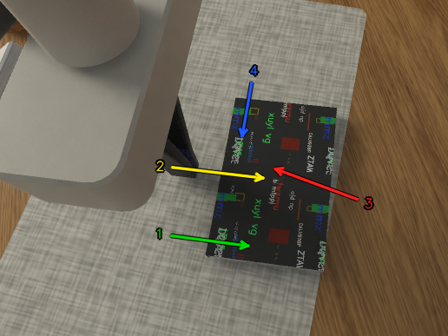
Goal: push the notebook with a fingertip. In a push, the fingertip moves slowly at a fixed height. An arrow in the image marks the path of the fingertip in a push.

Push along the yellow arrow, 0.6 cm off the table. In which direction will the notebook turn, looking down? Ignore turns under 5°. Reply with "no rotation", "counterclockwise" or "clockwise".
no rotation
